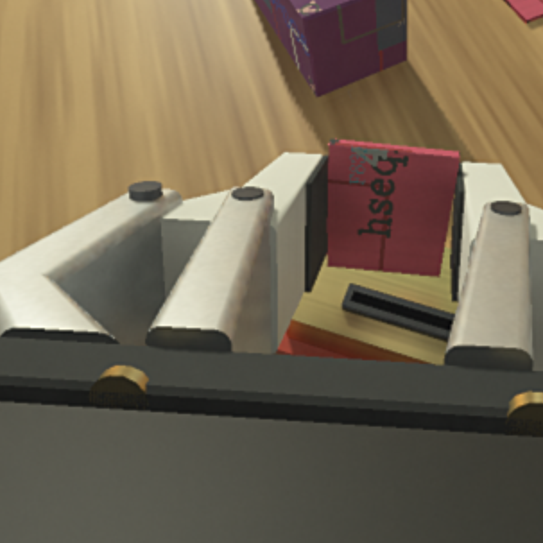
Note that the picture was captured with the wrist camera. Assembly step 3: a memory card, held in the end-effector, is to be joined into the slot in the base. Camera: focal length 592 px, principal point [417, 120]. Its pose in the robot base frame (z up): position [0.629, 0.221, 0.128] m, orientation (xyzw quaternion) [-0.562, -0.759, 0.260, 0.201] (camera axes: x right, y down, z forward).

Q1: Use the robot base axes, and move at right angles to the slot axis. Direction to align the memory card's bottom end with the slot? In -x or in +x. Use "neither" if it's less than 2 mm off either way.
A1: +x
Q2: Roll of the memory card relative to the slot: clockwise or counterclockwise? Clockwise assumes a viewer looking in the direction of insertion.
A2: counterclockwise
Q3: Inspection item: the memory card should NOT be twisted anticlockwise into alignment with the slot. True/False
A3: True
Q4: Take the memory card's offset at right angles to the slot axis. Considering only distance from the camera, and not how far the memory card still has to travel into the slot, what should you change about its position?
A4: Move it closer to the camera
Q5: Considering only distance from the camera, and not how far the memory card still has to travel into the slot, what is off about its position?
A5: It is too far from the camera
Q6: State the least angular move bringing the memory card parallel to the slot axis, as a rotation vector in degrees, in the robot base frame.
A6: [-1, 19, 0]
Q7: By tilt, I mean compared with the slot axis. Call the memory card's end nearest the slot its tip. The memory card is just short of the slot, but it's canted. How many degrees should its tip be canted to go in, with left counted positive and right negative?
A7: -6°
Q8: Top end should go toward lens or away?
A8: toward
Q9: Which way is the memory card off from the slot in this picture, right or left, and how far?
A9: Left, 3.9 mm
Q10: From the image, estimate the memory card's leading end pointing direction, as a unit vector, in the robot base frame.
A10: [0.32, 0.01, -0.95]
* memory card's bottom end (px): [383, 268]
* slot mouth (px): [403, 311]
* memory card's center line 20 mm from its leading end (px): [390, 197]
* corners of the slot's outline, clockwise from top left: [353, 290], [458, 321], [455, 332], [349, 300]
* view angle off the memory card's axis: 42 deg
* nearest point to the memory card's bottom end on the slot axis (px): [403, 292]
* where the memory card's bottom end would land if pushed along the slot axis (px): [385, 288]
